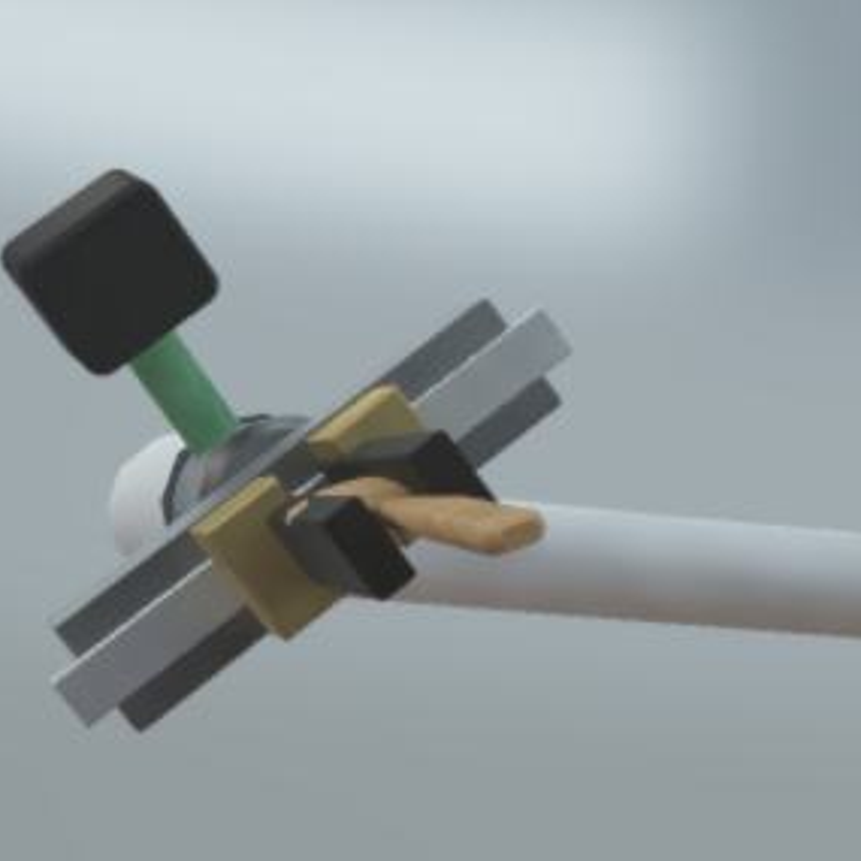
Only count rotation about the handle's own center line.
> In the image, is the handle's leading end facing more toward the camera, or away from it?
toward
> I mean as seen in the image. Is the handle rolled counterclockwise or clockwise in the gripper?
clockwise
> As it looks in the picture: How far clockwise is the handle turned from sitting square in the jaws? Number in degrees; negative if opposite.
+20
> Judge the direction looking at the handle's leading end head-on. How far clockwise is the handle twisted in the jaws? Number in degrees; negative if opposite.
+20
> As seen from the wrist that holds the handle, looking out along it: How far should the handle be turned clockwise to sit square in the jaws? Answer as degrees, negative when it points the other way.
+20
